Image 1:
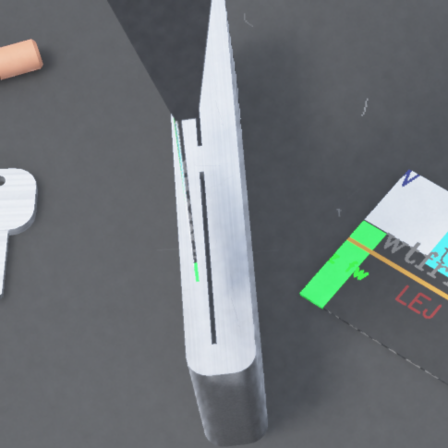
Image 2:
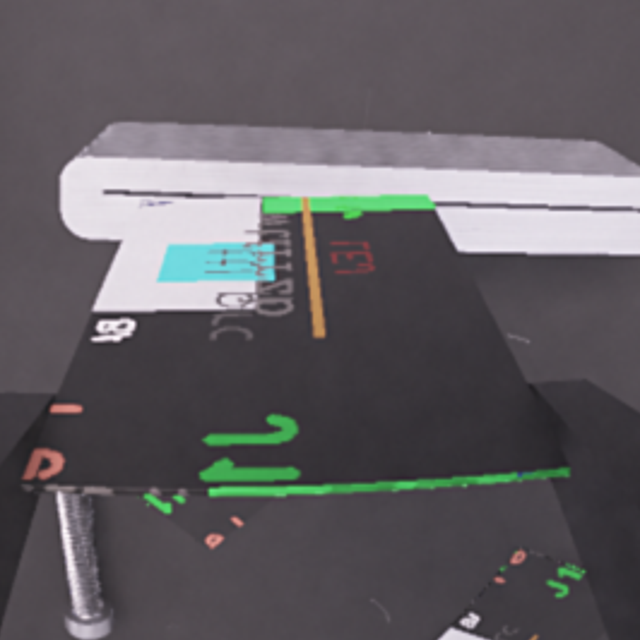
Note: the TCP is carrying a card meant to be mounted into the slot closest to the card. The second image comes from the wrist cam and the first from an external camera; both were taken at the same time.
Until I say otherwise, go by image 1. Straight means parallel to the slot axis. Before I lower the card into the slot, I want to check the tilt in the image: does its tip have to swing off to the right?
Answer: Yes
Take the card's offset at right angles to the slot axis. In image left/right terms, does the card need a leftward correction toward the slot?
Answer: No
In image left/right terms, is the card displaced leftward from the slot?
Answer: Yes
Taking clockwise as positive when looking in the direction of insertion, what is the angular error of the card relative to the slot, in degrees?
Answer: -3.3°
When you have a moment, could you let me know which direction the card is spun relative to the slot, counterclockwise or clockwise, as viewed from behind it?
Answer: Counterclockwise
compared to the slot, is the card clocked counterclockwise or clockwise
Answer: counterclockwise
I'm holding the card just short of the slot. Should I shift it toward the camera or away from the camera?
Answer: I should shift it toward the camera.
